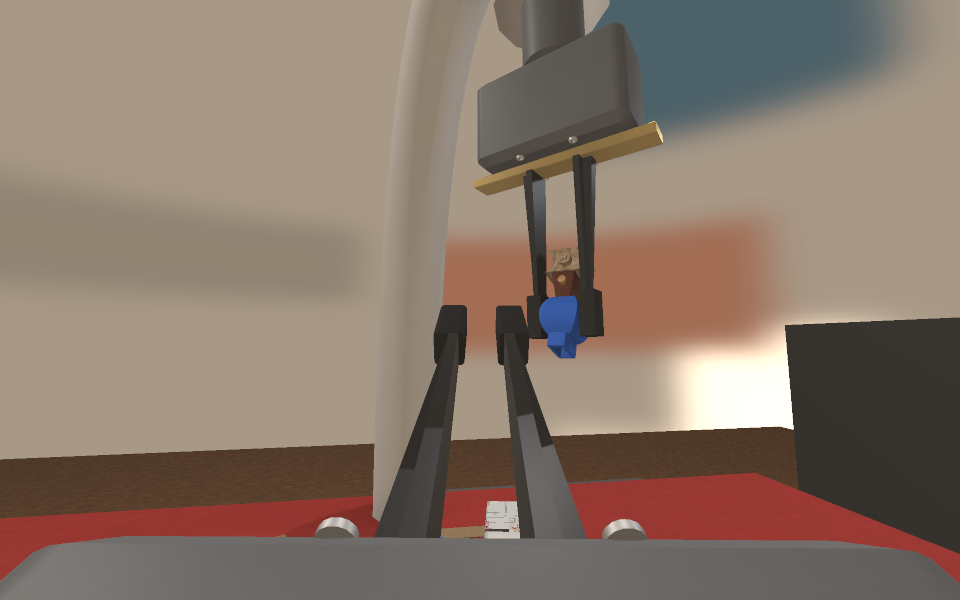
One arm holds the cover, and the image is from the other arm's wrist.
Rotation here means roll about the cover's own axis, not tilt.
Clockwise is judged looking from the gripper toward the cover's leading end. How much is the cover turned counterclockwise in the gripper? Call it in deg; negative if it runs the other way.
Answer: 4
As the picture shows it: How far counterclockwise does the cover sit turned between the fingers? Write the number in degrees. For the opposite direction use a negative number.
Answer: -4
